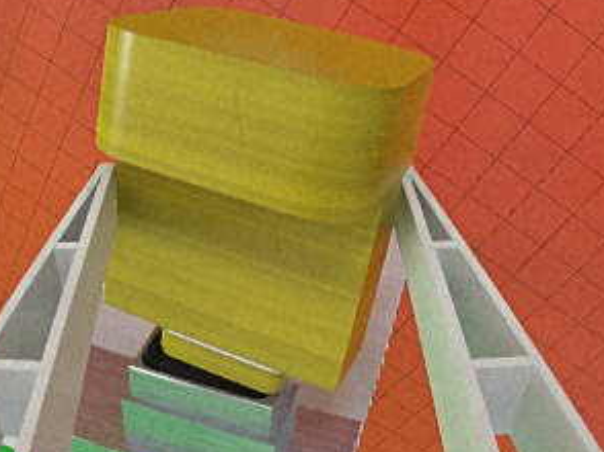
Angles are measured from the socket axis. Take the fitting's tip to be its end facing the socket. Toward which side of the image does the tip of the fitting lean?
Left
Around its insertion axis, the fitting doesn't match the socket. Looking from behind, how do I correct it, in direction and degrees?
Counter-clockwise by 6°
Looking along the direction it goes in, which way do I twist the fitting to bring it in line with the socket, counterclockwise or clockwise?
Twist it 6° counterclockwise.
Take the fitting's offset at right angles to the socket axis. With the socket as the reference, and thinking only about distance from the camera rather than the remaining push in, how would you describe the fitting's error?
Closer to the camera than the target
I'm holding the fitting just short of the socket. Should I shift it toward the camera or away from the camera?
I should shift it away from the camera.
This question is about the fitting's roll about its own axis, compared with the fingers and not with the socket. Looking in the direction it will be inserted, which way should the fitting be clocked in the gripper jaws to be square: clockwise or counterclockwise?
Counterclockwise
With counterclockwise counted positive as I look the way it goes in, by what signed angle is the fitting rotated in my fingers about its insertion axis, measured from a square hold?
-23°
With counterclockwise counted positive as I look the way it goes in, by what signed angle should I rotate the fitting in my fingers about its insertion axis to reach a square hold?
23°
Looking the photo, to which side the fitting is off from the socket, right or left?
Right
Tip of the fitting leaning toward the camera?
Yes
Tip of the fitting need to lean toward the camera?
No
